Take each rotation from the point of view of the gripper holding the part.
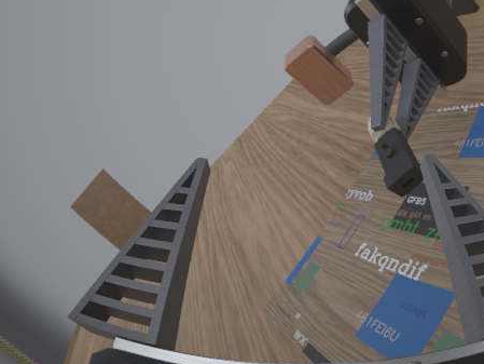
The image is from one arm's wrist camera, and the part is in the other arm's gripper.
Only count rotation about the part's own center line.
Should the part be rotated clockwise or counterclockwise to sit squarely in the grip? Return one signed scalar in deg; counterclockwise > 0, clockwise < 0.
6
